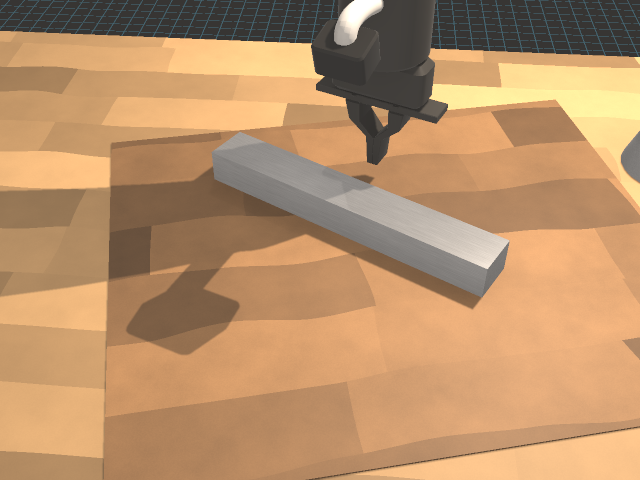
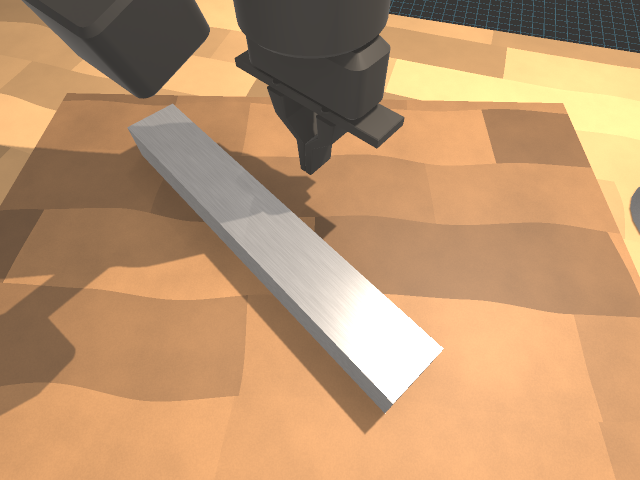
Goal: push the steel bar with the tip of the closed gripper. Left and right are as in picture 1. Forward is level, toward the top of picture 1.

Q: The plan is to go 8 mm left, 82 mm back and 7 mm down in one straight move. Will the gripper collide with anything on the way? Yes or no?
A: Yes
